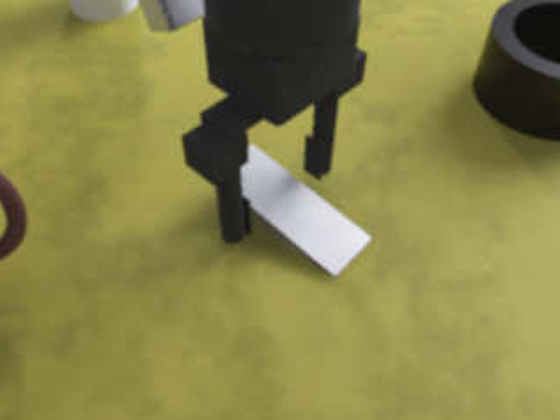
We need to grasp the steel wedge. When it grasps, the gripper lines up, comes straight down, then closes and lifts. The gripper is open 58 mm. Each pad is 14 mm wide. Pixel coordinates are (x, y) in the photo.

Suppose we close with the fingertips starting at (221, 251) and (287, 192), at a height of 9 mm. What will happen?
A finger hits the steel wedge on the way in.
